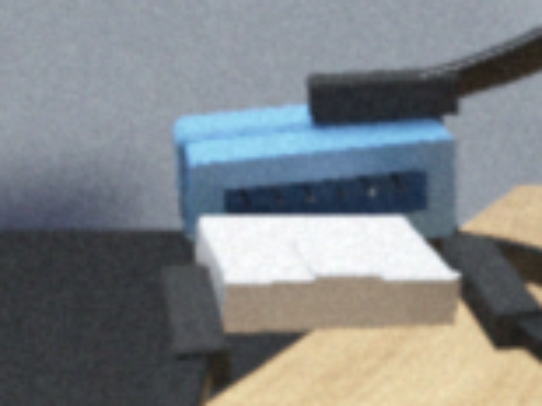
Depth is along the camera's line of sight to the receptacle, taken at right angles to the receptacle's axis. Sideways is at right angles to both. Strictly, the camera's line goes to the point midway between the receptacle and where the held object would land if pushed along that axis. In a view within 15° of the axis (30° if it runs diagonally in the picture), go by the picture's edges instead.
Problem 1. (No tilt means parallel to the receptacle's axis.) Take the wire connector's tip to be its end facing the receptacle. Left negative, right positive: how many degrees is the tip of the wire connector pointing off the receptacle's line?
-5°
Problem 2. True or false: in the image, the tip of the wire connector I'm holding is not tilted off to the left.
False
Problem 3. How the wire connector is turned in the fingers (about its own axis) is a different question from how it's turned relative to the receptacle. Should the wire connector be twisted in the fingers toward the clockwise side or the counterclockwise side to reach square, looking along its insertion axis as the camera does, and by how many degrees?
the counterclockwise side, 8 degrees
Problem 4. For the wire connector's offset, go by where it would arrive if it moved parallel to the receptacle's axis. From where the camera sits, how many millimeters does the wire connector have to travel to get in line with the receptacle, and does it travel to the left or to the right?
7.6 mm, to the right
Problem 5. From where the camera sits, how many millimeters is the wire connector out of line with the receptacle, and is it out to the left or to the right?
7.6 mm, to the left
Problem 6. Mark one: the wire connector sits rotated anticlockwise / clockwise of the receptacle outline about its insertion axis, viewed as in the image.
clockwise
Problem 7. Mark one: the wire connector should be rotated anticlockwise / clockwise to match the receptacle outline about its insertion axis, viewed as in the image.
anticlockwise
